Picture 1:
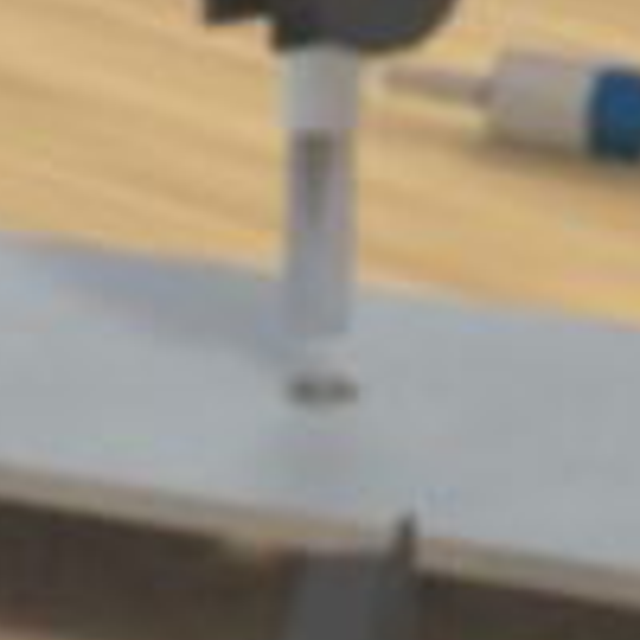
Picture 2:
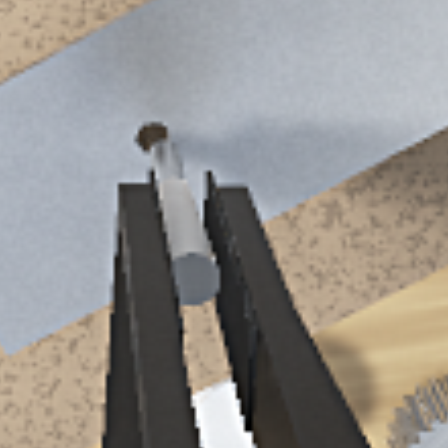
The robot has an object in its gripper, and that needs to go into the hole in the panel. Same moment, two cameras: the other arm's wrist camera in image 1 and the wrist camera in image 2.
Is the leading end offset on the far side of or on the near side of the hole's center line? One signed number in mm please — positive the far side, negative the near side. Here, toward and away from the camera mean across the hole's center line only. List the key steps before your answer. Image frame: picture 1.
Picture 1: leading end at (318, 328), hole at (320, 390)
Picture 2: leading end at (164, 153), hole at (153, 139)
Let g be the gap along the axis, d the offset away from picture 1's camera, and s the offset to the right in picture 1
s ≈ -0.2 mm
In picture 1 it looks 3.8 mm out along the axis: 0.93 g + 0.36 d = 3.8
In picture 2 it looks 1.0 mm across the axis (right is positive): 0.67 d - 0.74 s = 1.0
Solving: g = 3.6 mm, d = 1.3 mm
So: +1.3
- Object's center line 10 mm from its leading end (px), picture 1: (320, 171)
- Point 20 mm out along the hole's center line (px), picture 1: (325, 74)
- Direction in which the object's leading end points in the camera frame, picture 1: [-0.05, 0.97, 0.25]
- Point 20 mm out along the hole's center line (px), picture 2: (166, 201)
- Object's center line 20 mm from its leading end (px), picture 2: (178, 219)
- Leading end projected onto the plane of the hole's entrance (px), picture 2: (162, 143)
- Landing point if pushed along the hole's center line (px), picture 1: (317, 382)
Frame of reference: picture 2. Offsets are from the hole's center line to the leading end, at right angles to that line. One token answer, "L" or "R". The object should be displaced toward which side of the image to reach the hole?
L
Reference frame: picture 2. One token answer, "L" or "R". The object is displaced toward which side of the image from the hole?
R
